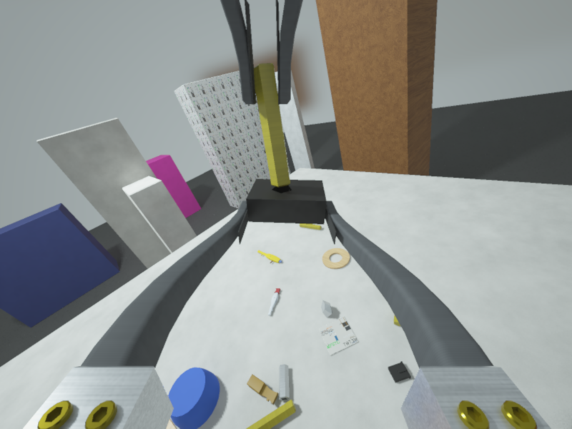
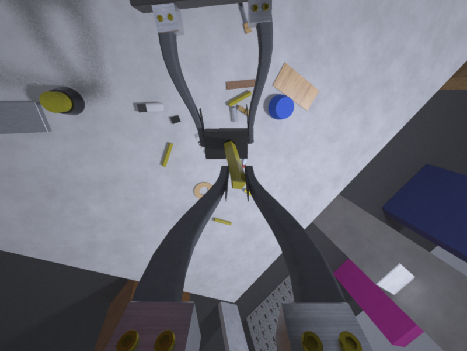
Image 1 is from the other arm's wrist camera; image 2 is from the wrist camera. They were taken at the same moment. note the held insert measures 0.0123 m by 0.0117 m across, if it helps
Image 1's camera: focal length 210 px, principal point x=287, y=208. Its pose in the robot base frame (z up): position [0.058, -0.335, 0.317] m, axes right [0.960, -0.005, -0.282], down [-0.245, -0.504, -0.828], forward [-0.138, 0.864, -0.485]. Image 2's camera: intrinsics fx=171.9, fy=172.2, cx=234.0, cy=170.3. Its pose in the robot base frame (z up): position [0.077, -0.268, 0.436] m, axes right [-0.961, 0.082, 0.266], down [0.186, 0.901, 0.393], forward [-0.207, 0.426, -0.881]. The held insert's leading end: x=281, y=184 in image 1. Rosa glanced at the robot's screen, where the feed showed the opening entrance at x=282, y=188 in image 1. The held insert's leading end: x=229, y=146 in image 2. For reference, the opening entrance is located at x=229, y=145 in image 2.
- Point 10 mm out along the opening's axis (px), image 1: x=281, y=173
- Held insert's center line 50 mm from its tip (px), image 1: x=267, y=93
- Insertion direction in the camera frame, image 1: [0.01, 0.86, 0.50]
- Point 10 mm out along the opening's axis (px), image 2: x=229, y=148
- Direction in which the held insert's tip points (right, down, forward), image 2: [-0.14, -0.56, 0.81]
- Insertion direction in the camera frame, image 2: [0.01, -0.43, 0.90]
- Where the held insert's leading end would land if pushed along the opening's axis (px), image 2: x=229, y=145
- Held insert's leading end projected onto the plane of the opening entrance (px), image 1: x=282, y=188
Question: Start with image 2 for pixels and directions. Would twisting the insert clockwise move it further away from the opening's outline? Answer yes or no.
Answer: Yes
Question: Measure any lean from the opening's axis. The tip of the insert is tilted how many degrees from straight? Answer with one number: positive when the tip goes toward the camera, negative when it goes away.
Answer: +8°
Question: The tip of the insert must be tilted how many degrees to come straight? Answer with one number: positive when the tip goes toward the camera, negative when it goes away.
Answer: -8°
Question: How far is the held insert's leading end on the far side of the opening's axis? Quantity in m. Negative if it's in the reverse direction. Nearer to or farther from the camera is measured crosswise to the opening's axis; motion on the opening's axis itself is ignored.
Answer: 0.0001
